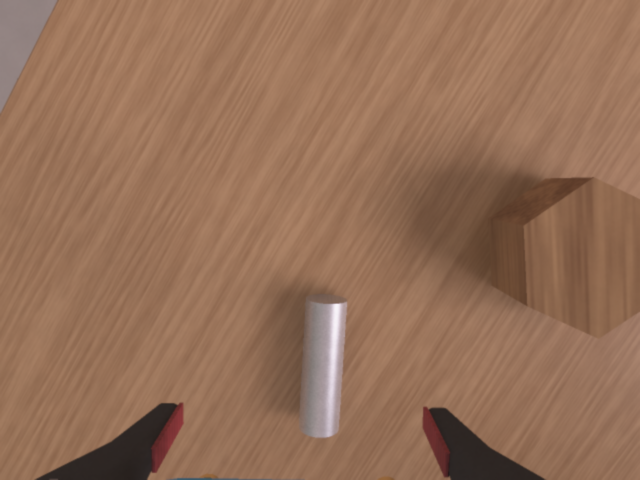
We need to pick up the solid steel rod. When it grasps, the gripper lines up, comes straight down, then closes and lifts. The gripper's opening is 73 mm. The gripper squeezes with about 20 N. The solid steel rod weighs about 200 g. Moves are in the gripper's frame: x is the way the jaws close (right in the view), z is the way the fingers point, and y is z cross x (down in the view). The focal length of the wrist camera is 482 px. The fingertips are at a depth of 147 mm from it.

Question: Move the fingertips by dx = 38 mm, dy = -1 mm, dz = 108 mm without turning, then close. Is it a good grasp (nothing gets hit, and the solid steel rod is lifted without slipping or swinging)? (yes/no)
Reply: no

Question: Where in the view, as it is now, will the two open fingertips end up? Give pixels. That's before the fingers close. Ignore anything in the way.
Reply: [311, 316] and [449, 318]

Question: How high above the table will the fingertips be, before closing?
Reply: 7 mm
